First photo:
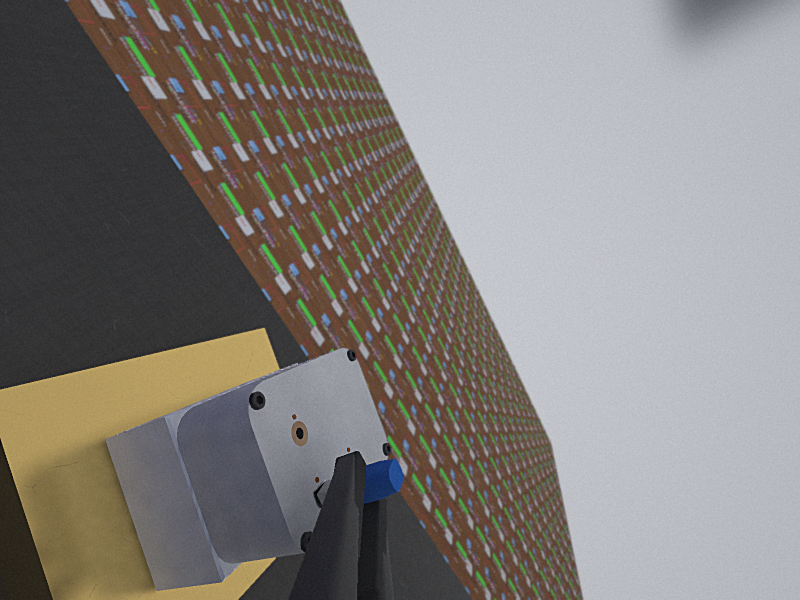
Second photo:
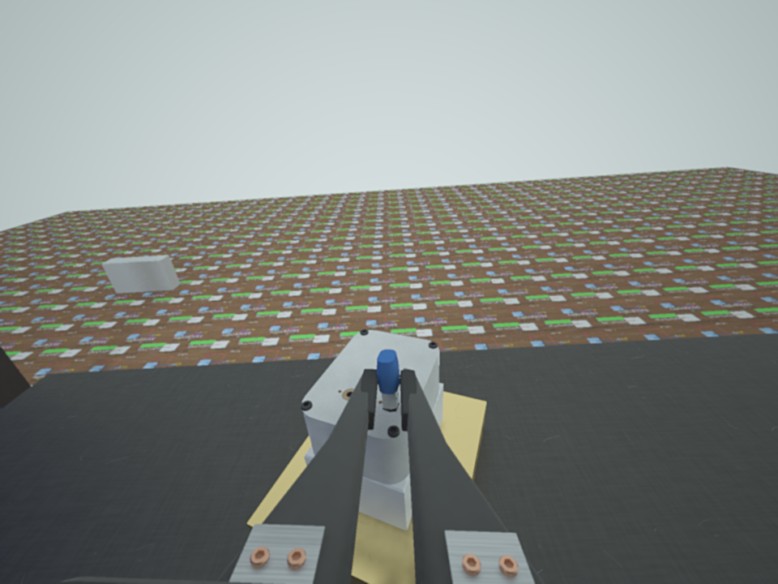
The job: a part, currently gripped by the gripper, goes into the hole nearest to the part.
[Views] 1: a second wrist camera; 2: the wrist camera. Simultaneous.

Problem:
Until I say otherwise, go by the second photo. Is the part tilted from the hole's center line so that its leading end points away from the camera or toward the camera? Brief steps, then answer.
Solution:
Leading end at (391, 404)
30 mm back along its center line: (386, 357)
If it were straight, that would be at (388, 360)
The difference has a component of 2.8 px away from the camera
At about 1.3 px/mm, that's 2.8 / 1.3 = 2.2 mm
Its back end leans asin(2.2 / 30) = 4° that way, so its leading end points toward the camera
Answer: toward

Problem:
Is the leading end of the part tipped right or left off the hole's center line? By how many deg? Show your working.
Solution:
Leading end at (391, 404)
30 mm back along its center line: (386, 357)
If it were straight, that would be at (388, 360)
The difference has a component of 0.9 px left
At about 2.01 px/mm, that's 0.9 / 2.01 = 0.4 mm
Its back end leans asin(0.4 / 30) = 1° that way, so its leading end points right
Answer: right, 1 degree

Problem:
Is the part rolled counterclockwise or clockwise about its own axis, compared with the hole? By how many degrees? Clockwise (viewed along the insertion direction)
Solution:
counterclockwise, 8 degrees
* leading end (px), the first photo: (325, 496)
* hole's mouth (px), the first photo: (322, 496)
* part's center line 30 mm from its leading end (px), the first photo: (393, 475)
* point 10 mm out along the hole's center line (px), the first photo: (344, 491)
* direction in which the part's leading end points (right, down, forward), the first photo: [-0.87, 0.39, 0.30]
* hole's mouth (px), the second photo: (391, 405)
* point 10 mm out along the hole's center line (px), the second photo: (390, 391)
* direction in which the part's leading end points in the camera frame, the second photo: [0.08, 0.91, 0.40]
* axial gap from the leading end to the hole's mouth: 1.0 mm
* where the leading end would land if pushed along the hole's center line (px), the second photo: (391, 405)
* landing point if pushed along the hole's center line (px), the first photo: (323, 496)

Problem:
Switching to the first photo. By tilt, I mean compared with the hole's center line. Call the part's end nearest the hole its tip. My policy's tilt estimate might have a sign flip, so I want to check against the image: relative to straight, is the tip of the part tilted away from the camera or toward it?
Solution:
The tip is tilted toward the camera.

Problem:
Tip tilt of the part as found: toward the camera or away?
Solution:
As found, the tip is tilted 2° toward the camera.
